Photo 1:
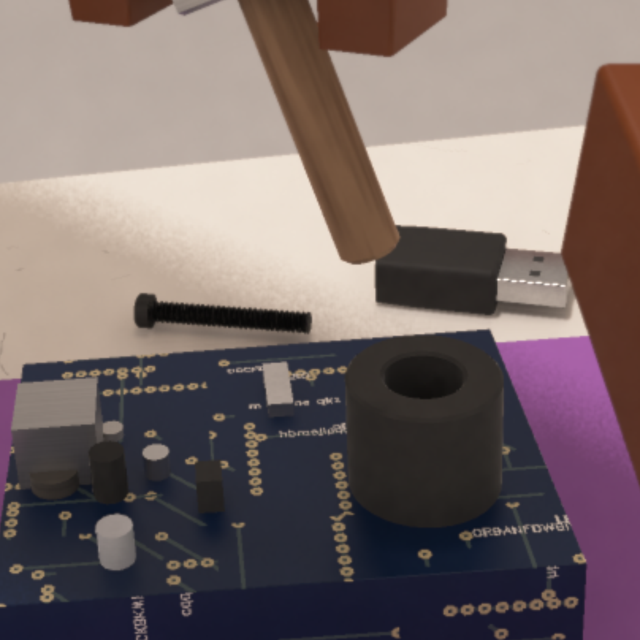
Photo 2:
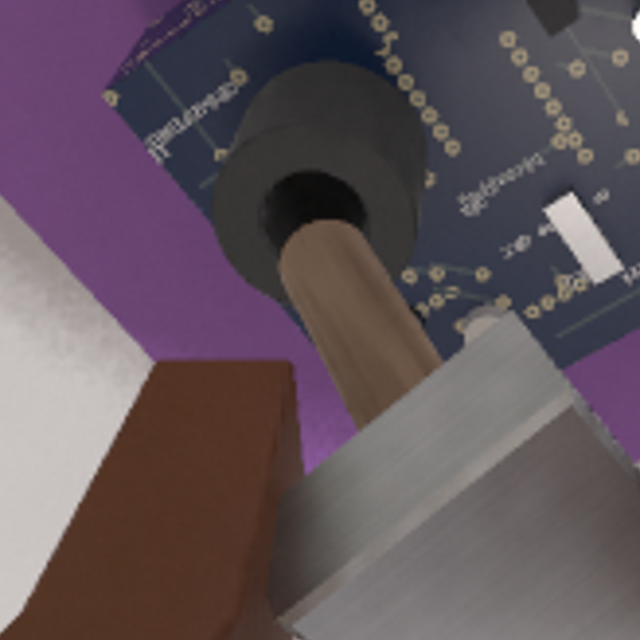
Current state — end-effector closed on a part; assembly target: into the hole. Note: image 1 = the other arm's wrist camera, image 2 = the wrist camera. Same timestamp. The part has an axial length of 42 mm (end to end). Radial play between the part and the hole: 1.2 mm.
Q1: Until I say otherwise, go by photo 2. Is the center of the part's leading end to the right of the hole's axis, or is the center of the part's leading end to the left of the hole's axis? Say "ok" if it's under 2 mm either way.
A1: ok

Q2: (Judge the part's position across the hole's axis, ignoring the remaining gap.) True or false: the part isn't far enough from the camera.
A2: True

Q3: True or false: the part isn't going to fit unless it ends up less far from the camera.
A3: False

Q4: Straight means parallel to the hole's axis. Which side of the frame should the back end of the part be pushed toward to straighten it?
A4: Left
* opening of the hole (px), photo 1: (423, 374)
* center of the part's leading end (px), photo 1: (372, 253)
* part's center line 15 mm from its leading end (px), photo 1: (323, 128)
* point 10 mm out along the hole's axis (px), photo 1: (423, 300)
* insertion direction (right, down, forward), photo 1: [0.08, 0.90, 0.42]
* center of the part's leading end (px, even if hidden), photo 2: (322, 258)
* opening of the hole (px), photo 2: (314, 222)
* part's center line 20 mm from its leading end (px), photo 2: (400, 394)
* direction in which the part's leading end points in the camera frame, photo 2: [-0.34, -0.54, 0.77]
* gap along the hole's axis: 18 mm
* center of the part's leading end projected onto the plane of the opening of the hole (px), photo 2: (348, 160)
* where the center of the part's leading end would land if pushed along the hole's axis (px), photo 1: (375, 392)
